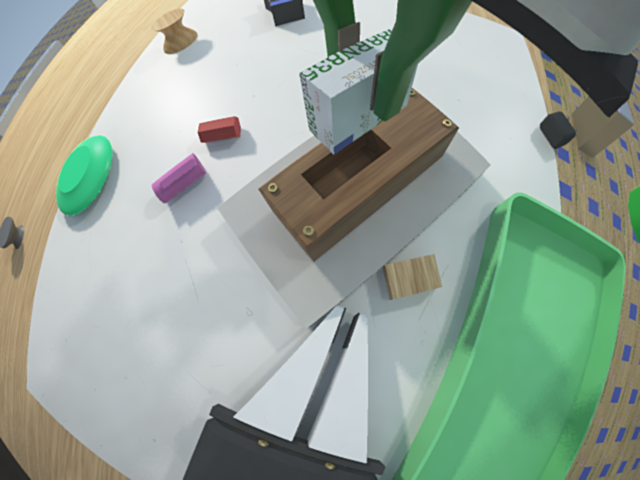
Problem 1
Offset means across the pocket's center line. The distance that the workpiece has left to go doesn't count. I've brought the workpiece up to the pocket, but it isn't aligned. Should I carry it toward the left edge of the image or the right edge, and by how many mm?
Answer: The left edge, 4.3 mm

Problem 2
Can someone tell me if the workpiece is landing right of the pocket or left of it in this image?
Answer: It's landing right of it.

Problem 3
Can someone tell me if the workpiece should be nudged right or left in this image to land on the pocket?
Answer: It should be nudged left.

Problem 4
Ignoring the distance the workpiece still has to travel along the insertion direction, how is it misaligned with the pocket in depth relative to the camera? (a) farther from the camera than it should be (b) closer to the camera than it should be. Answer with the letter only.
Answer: a

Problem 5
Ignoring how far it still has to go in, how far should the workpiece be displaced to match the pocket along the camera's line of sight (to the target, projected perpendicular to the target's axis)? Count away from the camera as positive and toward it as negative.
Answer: -9.2 mm

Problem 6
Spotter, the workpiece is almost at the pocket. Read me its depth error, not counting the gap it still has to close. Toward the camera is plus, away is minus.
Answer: -9.2 mm
